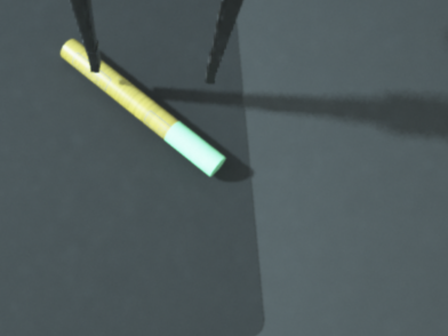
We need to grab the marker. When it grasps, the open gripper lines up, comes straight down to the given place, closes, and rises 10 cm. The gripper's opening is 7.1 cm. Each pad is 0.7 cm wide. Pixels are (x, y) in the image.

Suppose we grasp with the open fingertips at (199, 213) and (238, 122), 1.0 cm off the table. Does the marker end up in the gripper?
No.
